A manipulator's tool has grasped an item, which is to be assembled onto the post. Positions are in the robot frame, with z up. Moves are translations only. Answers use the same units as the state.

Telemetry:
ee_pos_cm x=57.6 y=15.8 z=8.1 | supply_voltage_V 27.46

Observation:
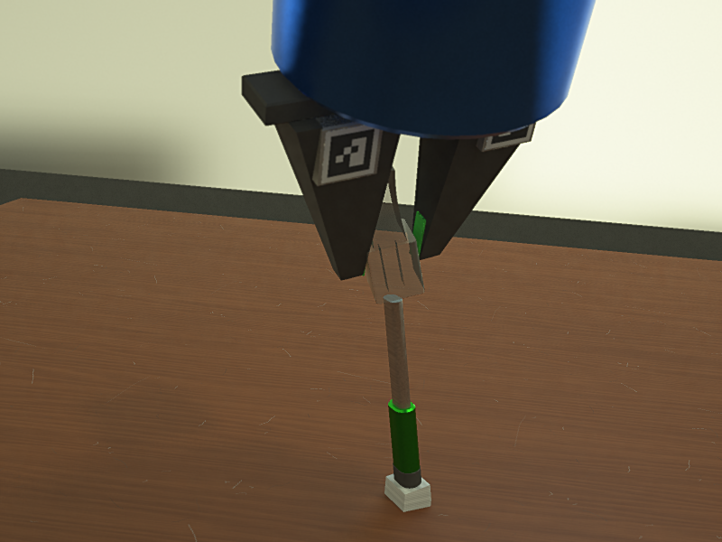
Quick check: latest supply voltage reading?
27.46 V
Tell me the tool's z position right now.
8.1 cm
